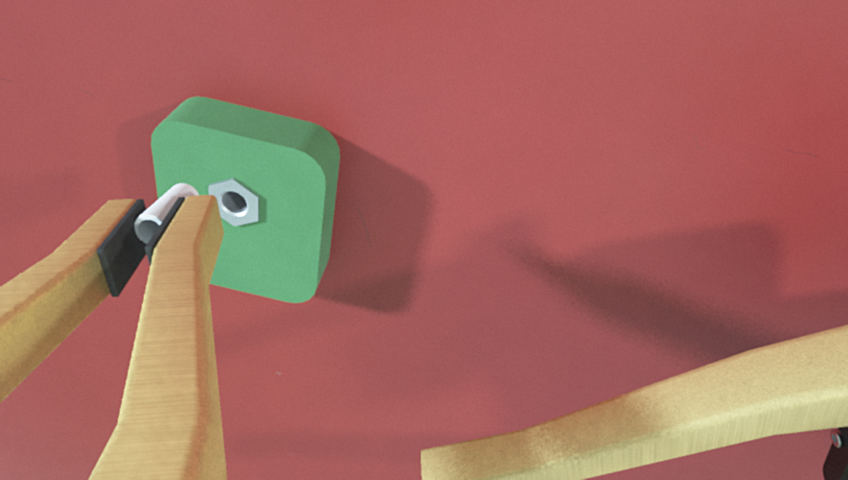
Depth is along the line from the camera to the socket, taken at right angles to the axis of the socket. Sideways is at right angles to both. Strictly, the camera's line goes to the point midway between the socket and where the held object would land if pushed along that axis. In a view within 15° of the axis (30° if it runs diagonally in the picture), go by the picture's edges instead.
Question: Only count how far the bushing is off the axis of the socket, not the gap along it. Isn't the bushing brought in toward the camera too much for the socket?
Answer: Yes
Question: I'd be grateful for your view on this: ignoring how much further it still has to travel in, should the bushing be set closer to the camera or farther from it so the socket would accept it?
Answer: farther
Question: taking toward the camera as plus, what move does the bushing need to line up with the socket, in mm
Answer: -21.1 mm
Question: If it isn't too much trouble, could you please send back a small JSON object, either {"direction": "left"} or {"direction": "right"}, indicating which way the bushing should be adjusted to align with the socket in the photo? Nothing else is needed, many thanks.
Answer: {"direction": "right"}
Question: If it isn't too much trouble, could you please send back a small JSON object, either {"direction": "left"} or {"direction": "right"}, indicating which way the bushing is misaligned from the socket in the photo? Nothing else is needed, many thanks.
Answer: {"direction": "left"}
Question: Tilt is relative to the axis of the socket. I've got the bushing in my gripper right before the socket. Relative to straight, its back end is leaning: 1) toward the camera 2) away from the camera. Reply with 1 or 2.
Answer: 1
